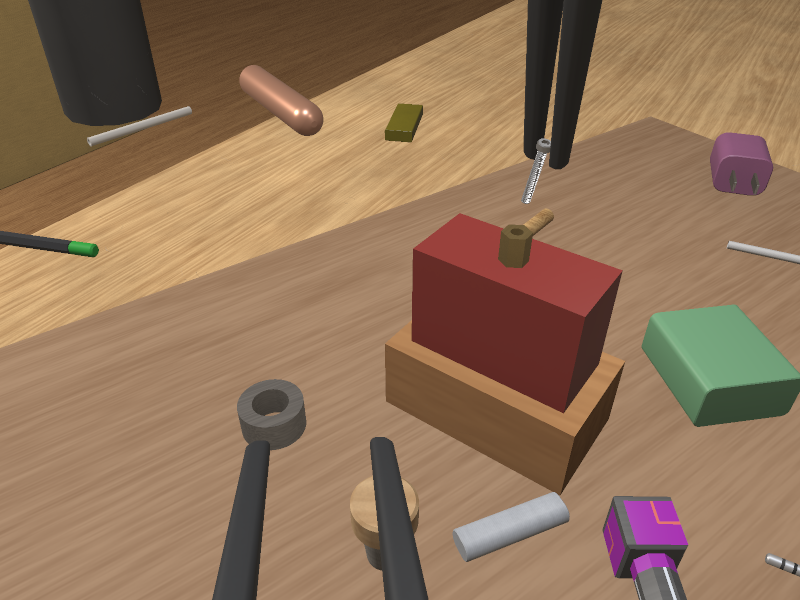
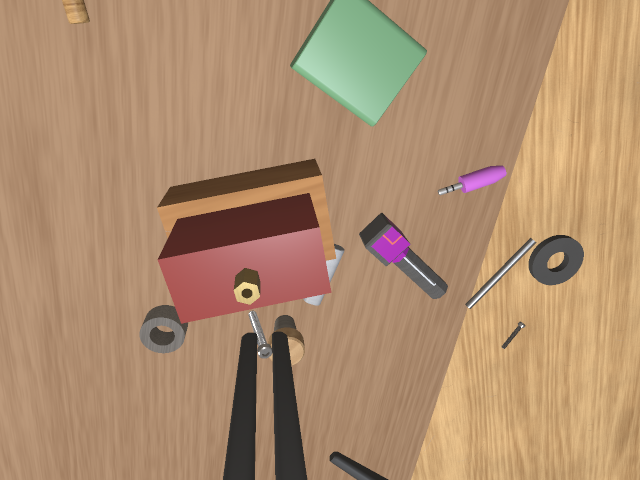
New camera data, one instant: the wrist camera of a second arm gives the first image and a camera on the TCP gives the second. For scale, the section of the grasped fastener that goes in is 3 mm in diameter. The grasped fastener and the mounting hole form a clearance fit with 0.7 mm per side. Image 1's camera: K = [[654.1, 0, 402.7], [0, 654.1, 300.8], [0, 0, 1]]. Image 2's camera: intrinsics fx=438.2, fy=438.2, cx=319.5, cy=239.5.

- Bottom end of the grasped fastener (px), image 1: (525, 201)
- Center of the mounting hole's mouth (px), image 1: (517, 231)
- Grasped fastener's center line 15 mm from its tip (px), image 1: (538, 162)
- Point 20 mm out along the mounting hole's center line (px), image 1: (524, 177)
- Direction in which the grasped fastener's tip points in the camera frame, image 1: [-0.13, 0.67, 0.73]
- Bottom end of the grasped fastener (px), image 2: (252, 313)
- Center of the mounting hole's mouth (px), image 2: (247, 293)
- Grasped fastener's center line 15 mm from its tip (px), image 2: (261, 339)
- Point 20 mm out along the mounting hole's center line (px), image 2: (244, 323)
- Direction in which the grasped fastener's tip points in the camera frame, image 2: [-0.32, -0.42, 0.85]
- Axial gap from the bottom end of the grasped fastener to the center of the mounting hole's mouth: 12.7 mm
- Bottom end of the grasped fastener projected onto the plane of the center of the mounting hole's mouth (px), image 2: (253, 295)
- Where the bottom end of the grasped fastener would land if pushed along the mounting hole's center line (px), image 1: (520, 235)

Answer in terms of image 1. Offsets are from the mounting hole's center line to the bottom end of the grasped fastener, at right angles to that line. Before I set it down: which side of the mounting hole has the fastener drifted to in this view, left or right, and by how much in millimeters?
Right, 1.4 millimeters

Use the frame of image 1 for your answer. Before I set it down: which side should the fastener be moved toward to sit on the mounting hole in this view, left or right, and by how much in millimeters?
Left, 1.4 millimeters

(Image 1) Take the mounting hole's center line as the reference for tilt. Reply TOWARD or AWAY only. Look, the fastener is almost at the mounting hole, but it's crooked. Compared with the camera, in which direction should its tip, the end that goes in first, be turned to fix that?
TOWARD

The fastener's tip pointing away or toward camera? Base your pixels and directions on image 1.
away

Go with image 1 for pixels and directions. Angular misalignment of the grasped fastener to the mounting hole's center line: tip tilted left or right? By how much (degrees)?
9.2 degrees left

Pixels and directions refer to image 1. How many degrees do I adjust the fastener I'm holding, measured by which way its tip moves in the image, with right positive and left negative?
9.2°

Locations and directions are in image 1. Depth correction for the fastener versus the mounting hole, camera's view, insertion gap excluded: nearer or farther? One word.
farther

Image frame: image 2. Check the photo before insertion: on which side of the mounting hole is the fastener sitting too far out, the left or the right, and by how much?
The right, 2.4 mm

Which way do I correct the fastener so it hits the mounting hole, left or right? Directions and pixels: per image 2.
left
